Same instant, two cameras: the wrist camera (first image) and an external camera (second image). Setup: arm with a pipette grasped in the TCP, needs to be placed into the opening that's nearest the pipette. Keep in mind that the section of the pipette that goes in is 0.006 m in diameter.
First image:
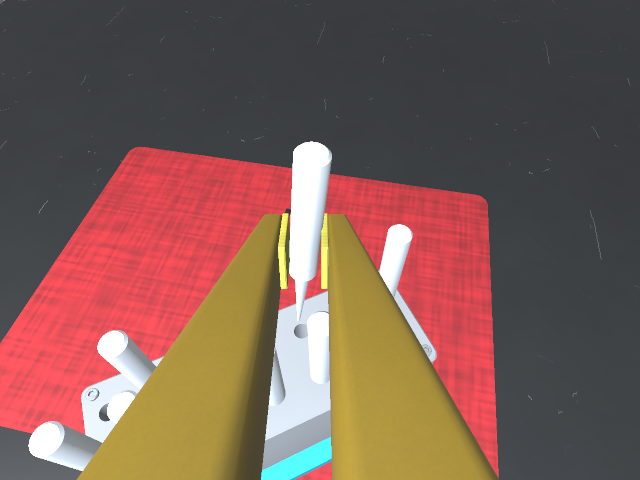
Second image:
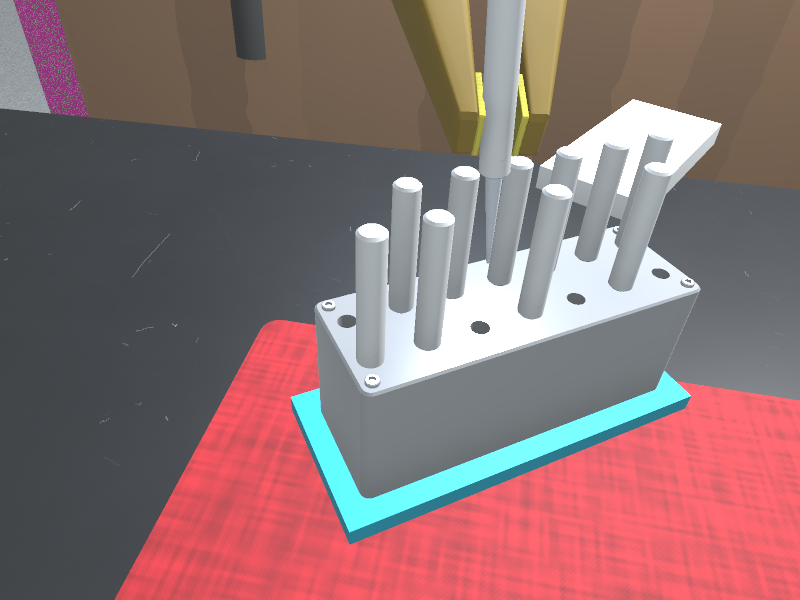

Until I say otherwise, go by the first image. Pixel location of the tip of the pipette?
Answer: [298, 319]

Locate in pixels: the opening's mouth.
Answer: [301, 331]

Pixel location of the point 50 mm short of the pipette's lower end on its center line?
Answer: [304, 252]

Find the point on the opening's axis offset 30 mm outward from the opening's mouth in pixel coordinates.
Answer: [299, 303]

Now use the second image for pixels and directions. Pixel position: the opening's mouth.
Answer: [480, 327]

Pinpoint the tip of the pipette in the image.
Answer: [487, 262]

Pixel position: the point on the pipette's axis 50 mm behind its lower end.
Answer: [496, 141]

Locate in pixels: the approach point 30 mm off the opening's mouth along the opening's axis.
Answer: [490, 266]

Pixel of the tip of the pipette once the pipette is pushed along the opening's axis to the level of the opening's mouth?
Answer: [479, 316]

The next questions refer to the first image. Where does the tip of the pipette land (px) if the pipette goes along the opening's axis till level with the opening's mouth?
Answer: [300, 343]

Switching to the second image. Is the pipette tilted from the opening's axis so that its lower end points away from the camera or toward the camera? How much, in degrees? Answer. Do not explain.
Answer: Away, 4 deg

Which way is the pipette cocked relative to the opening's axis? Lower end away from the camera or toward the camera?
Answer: Away

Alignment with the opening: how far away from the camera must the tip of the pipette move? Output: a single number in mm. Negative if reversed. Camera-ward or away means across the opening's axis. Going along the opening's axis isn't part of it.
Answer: -6.5

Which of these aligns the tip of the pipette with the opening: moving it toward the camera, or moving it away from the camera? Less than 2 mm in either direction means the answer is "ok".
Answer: Toward

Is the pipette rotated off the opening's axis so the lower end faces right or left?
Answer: Right
